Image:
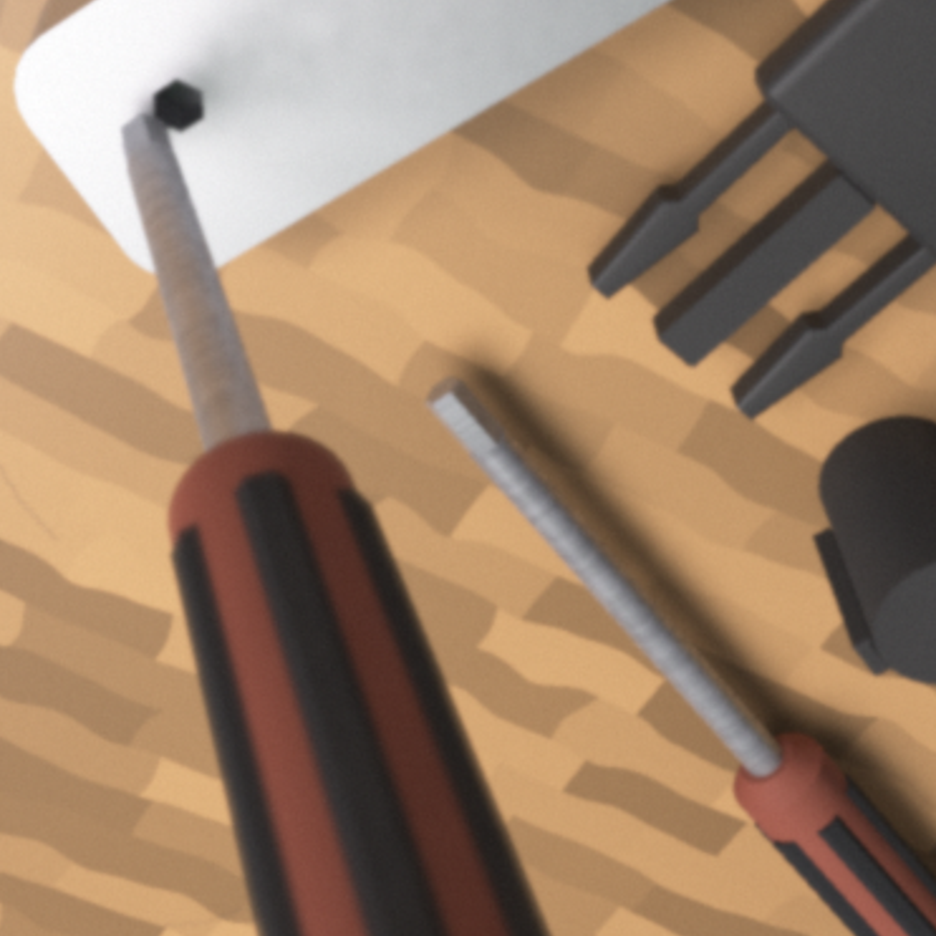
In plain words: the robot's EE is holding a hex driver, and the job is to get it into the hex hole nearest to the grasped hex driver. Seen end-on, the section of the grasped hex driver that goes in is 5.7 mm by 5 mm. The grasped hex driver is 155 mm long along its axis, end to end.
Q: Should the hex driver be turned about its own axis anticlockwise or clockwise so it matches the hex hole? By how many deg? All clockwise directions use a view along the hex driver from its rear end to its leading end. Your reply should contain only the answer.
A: 0.6 deg anticlockwise

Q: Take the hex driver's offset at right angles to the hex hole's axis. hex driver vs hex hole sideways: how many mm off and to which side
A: 3.2 mm, left

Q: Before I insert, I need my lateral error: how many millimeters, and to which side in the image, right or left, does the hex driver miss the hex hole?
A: 3.2 mm, left

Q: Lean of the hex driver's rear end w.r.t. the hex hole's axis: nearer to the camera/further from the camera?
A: Nearer

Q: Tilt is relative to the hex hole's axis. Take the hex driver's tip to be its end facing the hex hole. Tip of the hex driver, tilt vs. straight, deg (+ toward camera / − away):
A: -4.9°

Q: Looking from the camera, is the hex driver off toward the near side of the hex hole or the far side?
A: Far side

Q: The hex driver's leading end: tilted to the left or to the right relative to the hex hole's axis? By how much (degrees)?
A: 10.6 deg left

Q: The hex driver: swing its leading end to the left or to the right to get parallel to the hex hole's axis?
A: Right
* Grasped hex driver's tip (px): [142, 135]
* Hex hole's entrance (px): [178, 106]
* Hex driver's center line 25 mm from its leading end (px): [170, 222]
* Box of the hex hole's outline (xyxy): [152, 79, 204, 131]
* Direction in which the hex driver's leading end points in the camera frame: [-0.15, -0.53, 0.84]
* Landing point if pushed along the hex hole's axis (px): [145, 125]
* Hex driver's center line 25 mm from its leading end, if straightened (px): [120, 233]
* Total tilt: 11.7 deg
